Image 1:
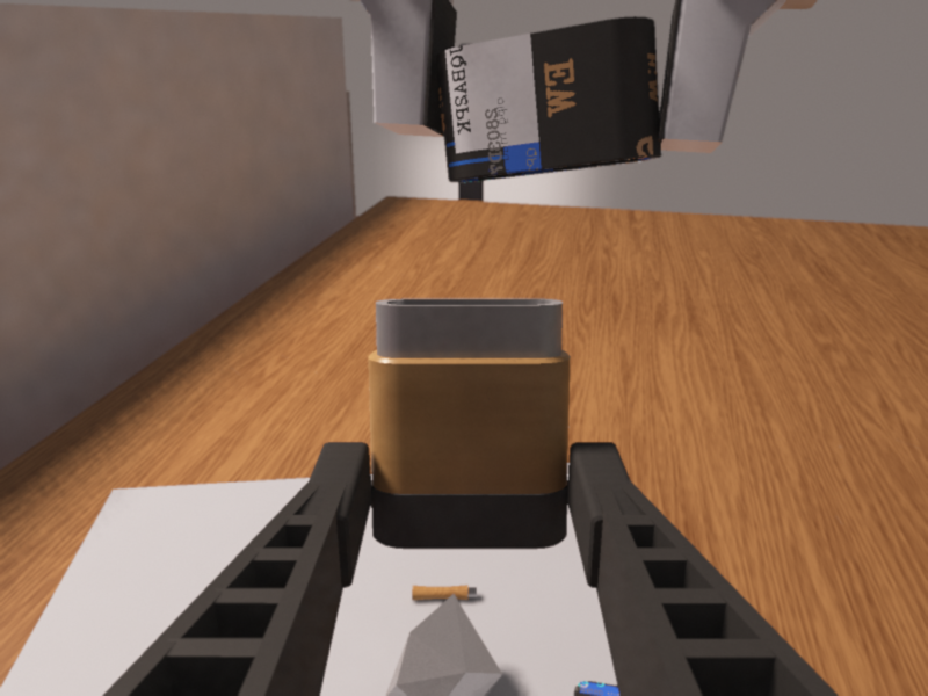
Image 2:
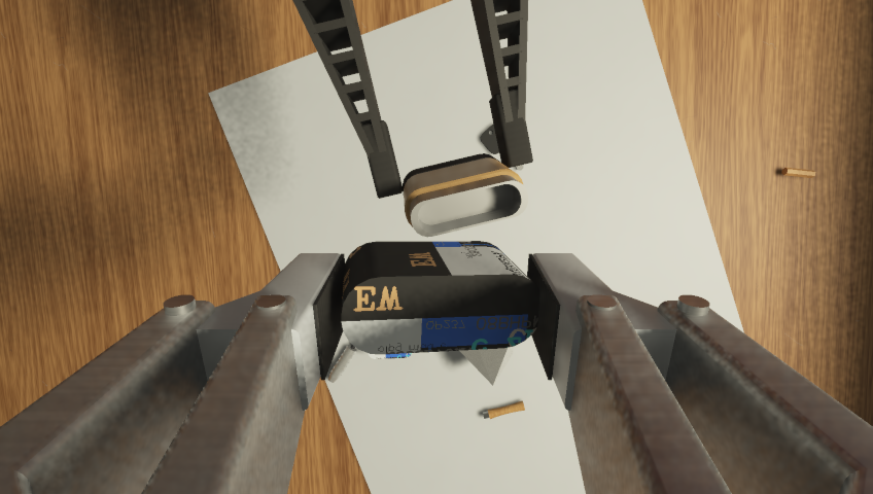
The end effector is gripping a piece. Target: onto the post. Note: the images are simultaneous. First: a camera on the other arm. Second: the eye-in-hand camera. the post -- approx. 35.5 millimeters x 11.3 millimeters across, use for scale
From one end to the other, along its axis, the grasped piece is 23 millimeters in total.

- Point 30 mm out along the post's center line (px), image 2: [489, 241]
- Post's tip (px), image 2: [469, 209]
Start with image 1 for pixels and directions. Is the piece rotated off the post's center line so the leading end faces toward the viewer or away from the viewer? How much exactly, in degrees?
Away, 1°
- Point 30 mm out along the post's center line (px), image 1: [468, 138]
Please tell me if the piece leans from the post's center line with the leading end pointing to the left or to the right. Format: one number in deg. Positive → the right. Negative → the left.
+6
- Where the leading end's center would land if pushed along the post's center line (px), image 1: [549, 298]
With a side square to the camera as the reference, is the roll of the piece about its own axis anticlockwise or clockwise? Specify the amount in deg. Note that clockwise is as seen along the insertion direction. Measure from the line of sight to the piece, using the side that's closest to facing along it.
Clockwise, 9°
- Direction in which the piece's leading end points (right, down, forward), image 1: [0.10, 0.98, 0.18]
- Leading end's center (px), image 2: [427, 272]
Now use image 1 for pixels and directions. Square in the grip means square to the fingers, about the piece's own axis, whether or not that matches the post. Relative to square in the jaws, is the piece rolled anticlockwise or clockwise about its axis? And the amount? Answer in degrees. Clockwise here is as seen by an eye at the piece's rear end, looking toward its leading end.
Clockwise, 3°
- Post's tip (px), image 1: [469, 302]
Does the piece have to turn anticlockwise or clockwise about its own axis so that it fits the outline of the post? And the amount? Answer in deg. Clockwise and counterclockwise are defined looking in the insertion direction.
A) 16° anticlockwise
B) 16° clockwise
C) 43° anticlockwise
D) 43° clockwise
A
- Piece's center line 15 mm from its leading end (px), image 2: [438, 297]
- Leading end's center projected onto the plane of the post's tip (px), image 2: [422, 241]
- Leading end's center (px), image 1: [551, 170]
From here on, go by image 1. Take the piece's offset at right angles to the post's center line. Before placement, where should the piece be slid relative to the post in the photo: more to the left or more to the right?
It should be slid more to the left.
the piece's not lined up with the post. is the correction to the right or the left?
to the left
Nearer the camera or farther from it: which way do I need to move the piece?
Nearer the camera.
